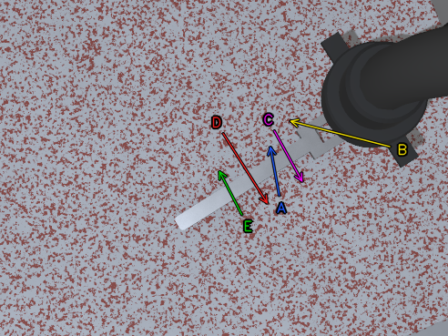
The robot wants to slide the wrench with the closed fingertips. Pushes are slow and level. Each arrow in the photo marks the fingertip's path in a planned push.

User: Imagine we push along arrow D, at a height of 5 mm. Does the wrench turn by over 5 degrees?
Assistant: Yes
